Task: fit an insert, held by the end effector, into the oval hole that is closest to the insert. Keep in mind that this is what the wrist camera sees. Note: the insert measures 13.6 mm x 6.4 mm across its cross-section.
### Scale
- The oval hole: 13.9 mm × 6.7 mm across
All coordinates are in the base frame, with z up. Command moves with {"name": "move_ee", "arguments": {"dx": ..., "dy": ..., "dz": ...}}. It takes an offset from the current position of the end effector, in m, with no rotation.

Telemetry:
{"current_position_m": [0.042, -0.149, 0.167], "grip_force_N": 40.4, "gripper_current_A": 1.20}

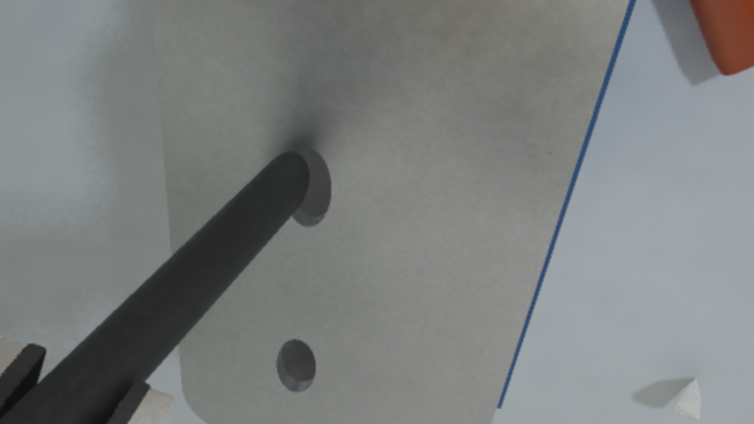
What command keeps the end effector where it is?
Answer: {"name": "move_ee", "arguments": {"dx": 0.000, "dy": 0.000, "dz": 0.000}}
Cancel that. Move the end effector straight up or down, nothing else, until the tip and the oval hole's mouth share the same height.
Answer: {"name": "move_ee", "arguments": {"dx": 0.000, "dy": 0.000, "dz": -0.001}}
